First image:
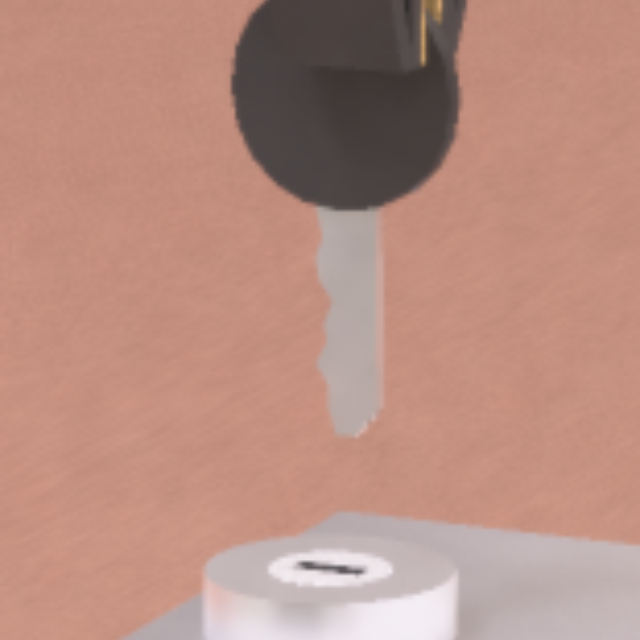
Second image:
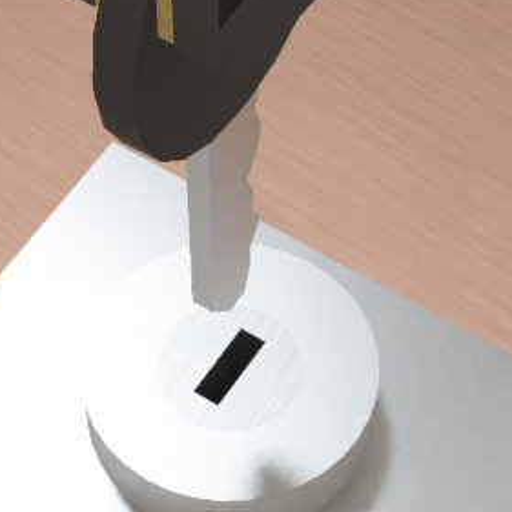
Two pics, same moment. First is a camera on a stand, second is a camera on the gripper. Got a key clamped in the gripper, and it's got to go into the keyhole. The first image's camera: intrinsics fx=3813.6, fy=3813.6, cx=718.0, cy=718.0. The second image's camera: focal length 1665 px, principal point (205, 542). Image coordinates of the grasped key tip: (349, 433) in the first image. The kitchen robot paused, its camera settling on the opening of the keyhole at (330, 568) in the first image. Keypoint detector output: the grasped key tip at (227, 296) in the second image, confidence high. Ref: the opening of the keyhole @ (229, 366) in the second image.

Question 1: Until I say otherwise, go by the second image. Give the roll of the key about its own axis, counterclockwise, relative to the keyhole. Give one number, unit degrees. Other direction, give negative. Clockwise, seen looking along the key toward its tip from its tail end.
1
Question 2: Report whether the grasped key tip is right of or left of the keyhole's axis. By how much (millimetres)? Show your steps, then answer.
Tip at (227, 296), keyhole at (229, 366)
Gap along the axis ≈ 14.8 mm
Pushed straight in, it lands at (226, 387)
Its miss has a component of 2.7 px left
Scale that way ≈ 11.15 px/mm
Offset = 2.7 / 11.15 = 0.2 mm
Answer: Left, 0.2 mm
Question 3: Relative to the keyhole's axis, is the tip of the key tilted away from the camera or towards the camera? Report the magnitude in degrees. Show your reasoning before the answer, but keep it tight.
Tip at (227, 296)
20 mm back along its center line: (225, 137)
If it were straight, that would be at (227, 139)
The difference has a component of 2.3 px away from the camera
At about 11.46 px/mm, that's 2.3 / 11.46 = 0.2 mm
Its tail end leans asin(0.2 / 20) = 1° that way, so its tip points towards the camera
Answer: Towards, 1°
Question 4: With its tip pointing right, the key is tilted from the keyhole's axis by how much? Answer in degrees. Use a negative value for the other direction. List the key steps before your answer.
Tip at (227, 296)
20 mm back along its center line: (225, 137)
If it were straight, that would be at (227, 139)
The difference has a component of 2.1 px left
At about 14.19 px/mm, that's 2.1 / 14.19 = 0.1 mm
Its tail end leans asin(0.1 / 20) = 0° that way
Answer: 0
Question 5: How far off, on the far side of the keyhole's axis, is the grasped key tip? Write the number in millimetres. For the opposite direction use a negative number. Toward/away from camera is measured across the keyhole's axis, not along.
-2.1
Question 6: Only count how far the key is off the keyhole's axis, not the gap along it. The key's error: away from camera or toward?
Toward the camera.
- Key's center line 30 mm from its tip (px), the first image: (346, 152)
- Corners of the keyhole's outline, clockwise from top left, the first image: (290, 567), (301, 561), (369, 569), (359, 576)
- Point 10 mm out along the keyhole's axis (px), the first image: (329, 478)
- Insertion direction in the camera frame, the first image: [-0.03, 0.95, 0.31]
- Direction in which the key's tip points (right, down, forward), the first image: [-0.02, 0.95, 0.32]
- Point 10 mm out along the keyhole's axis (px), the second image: (230, 306)
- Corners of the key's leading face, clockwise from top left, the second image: (224, 281), (244, 291), (230, 310), (209, 300)
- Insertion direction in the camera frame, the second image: [0.01, 0.42, 0.91]
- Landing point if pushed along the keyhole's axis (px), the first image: (350, 568)
